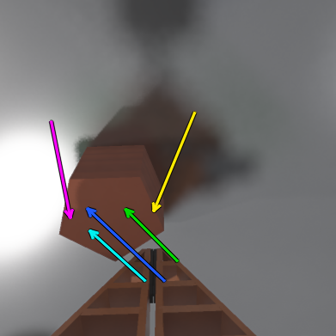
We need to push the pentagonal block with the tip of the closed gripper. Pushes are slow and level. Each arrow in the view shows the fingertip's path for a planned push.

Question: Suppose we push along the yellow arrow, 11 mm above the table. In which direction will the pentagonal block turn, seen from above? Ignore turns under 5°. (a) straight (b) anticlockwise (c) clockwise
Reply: c
